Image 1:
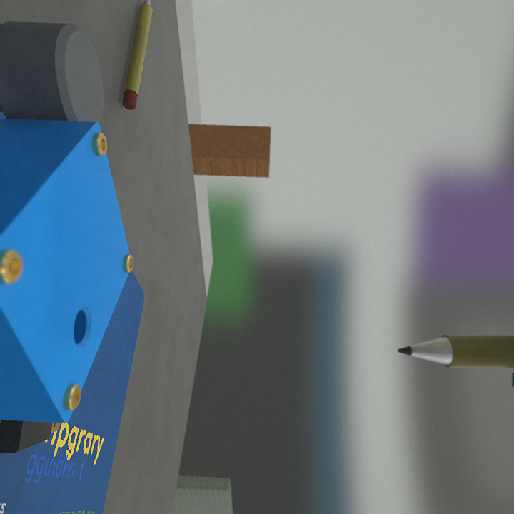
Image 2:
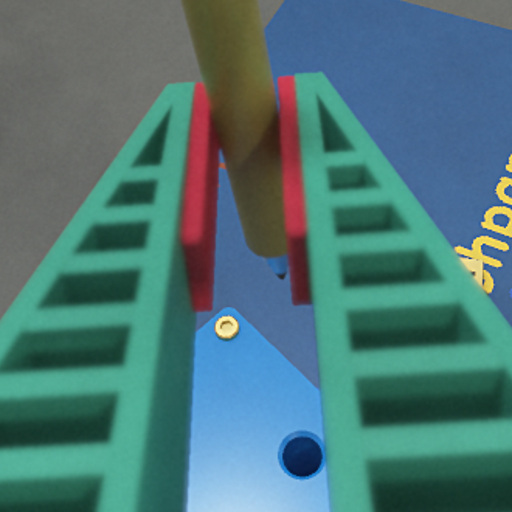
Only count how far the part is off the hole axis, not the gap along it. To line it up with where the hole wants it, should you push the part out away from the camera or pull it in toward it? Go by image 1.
Push out

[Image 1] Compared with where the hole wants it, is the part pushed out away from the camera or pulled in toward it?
Pulled in

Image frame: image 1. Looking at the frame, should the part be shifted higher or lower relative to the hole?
Higher

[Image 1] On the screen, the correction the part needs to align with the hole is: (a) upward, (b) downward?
(a) upward

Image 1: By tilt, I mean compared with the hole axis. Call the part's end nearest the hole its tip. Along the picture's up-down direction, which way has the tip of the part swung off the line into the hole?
Downward

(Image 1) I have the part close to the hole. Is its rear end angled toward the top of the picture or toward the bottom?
Top

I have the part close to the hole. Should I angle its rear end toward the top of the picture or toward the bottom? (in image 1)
Bottom
